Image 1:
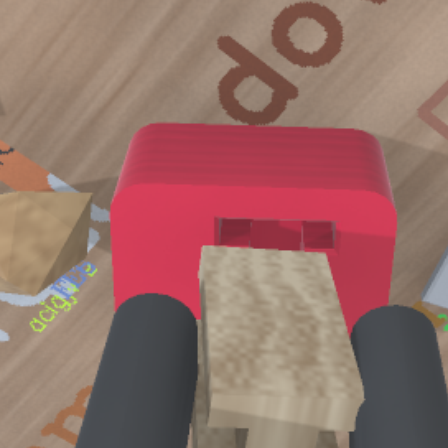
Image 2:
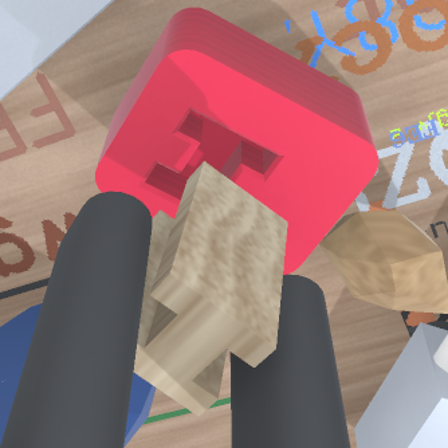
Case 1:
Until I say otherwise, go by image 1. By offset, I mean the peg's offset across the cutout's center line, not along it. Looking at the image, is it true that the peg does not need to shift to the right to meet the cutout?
No

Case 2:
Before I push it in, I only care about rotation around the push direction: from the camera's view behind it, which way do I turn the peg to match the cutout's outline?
Counterclockwise

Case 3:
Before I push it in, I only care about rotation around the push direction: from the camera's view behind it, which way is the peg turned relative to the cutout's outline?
Clockwise

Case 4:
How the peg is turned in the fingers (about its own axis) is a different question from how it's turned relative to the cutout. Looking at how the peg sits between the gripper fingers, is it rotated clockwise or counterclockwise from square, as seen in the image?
Clockwise

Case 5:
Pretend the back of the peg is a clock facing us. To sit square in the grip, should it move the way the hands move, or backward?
It should move backward, 7°.

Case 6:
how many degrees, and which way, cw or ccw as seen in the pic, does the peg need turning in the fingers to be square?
7° ccw

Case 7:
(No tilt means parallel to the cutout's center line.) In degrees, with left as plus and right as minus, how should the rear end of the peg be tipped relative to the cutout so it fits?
+6°

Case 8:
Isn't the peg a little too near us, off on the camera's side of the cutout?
Yes

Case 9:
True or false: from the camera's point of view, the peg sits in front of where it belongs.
True
